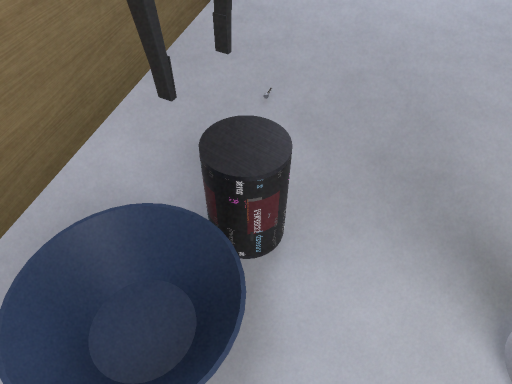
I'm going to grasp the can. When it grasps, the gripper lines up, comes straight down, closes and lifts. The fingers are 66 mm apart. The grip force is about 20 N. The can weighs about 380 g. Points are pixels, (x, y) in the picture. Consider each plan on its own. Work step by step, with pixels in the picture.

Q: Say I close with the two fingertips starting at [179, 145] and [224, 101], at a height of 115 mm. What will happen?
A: Way in: clear.
Between the pads: nothing. They close 5 mm short of it.
Answer: The fingers miss it, and close on air.

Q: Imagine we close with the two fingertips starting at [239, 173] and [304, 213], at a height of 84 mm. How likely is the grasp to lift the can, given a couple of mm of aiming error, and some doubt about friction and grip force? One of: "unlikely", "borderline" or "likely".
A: Way in: a finger hits the can at [233, 152].
Answer: unlikely
